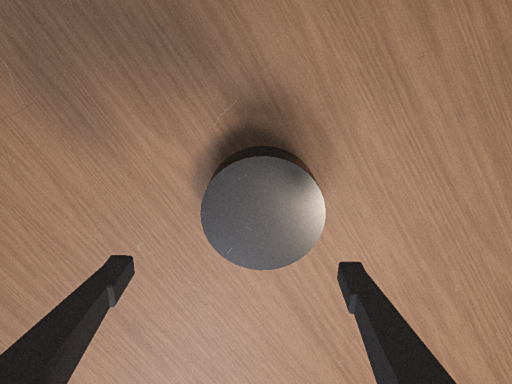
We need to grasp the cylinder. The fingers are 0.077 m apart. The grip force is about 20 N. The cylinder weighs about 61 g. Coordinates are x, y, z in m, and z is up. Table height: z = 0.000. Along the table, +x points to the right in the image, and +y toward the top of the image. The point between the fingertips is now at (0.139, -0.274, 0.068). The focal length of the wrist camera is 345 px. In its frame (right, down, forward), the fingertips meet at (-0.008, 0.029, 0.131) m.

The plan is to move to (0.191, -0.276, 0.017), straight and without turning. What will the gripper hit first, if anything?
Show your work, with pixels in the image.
Path of the gripper's tip: (235, 267) to (341, 216)
Height above the table: 0.068 m to 0.017 m
After 0.066 m, a finger hits the cylinder at (243, 211).
Answer: The cylinder
